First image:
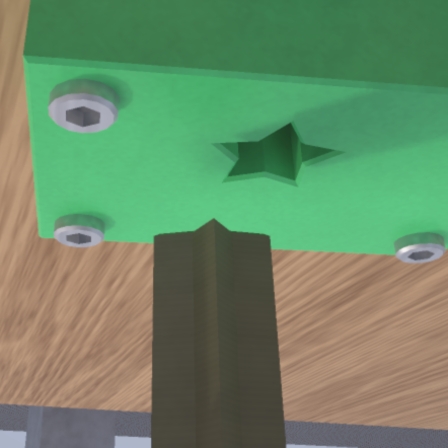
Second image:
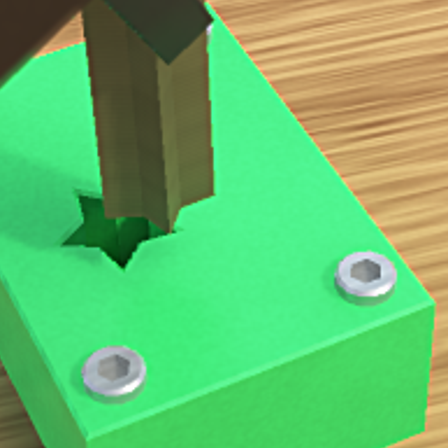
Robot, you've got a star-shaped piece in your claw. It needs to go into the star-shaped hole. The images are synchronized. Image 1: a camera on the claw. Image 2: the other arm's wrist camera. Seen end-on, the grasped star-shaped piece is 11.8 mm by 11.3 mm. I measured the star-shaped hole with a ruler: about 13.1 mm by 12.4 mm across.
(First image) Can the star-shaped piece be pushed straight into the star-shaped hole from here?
No. Twist the star-shaped piece 7° clockwise, as seen from its back end. Shift the star-shaped piece 7.1 mm to the right and 0.8 mm toward the viewer. Then slide it straight in.
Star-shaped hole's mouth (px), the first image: (273, 158)
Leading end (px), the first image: (210, 240)
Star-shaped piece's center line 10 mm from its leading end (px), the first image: (213, 336)
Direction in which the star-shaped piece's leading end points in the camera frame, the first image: [0.00, -0.86, 0.51]
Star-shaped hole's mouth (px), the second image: (116, 222)
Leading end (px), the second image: (156, 196)
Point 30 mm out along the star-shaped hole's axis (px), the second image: (93, 8)
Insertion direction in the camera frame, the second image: [0.03, 0.68, 0.74]
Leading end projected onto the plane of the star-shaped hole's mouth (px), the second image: (161, 254)
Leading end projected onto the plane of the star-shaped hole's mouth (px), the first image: (208, 165)
